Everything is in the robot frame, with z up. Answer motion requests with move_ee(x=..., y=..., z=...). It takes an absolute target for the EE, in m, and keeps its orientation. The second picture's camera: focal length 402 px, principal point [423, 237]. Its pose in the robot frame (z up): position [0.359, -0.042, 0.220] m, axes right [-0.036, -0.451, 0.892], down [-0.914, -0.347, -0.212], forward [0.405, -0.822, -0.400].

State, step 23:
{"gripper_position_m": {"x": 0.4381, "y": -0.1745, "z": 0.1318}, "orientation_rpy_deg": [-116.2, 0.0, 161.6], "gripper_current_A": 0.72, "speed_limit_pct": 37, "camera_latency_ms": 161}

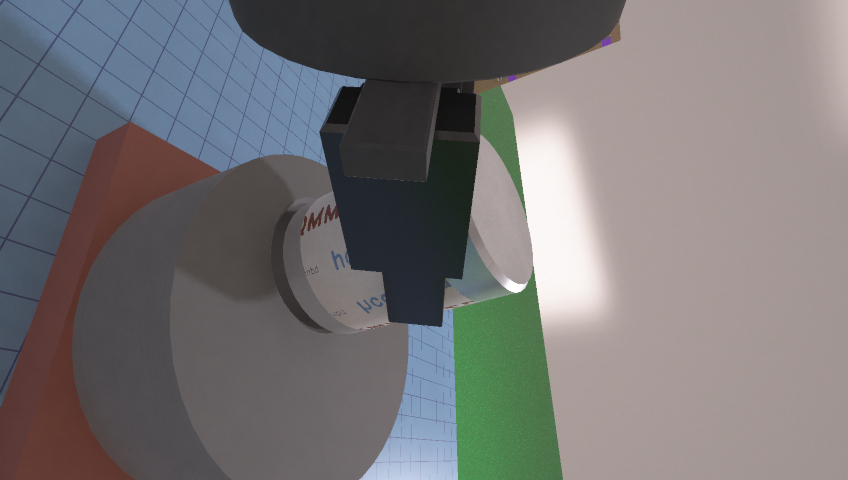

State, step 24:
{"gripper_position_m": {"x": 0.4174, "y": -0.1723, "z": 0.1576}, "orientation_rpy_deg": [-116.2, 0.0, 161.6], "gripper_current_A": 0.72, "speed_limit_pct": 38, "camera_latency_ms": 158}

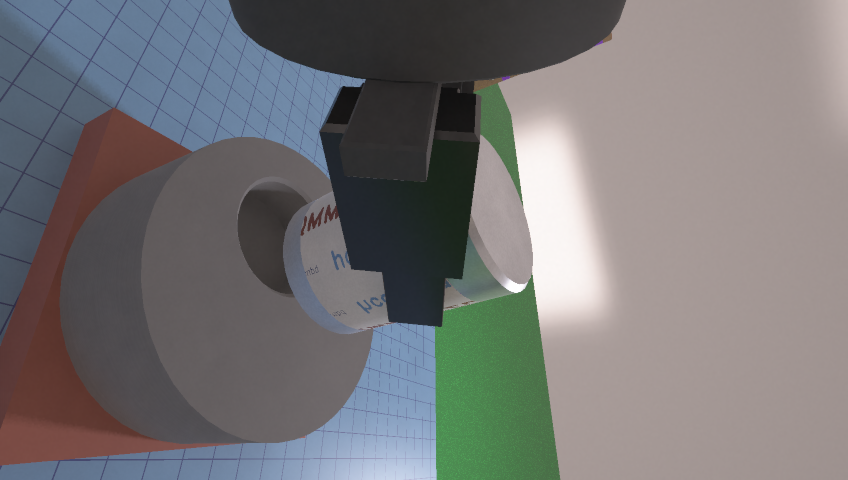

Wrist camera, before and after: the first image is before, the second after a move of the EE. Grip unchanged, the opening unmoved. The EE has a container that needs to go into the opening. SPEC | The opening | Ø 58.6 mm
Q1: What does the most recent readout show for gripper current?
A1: 0.72 A

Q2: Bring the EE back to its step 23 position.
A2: move_ee(x=0.4381, y=-0.1745, z=0.1318)
